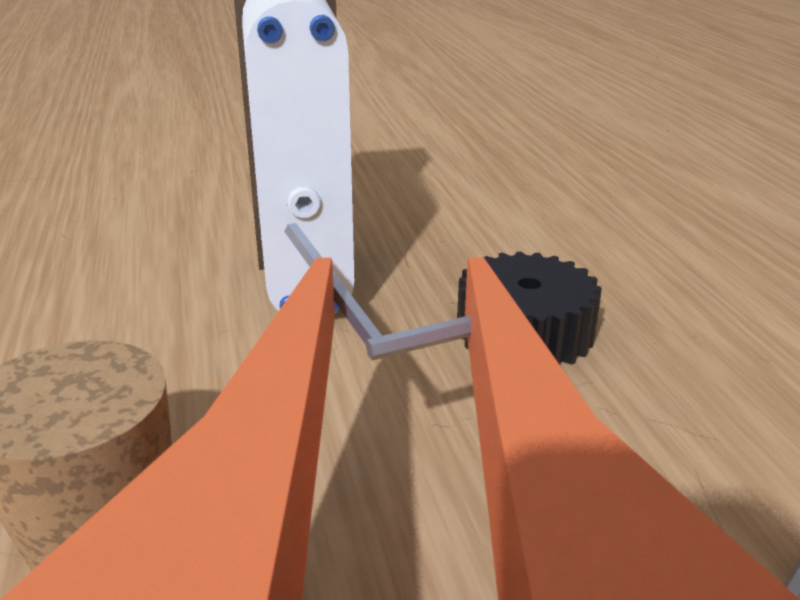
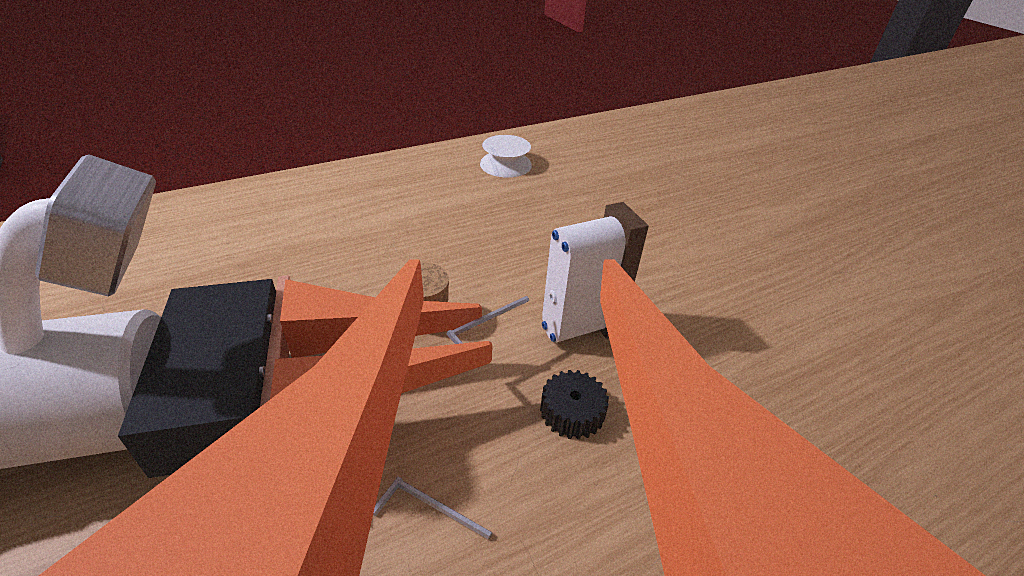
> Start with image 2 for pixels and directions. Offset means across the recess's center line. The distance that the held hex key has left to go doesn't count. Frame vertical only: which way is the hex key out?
Toward the top
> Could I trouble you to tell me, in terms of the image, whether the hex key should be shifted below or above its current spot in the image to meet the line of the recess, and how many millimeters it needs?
Below, 3 mm
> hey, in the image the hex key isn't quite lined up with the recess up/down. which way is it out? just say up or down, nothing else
up
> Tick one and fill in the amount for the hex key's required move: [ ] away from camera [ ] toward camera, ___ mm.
Toward camera, 3 mm
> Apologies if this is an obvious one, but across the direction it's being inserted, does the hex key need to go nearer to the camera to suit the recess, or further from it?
nearer
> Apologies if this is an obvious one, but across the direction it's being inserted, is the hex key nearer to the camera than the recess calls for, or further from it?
further
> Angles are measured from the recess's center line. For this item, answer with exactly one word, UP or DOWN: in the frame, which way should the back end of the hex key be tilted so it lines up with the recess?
UP
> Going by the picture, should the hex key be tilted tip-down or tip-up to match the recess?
tip-down
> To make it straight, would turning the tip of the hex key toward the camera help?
Yes
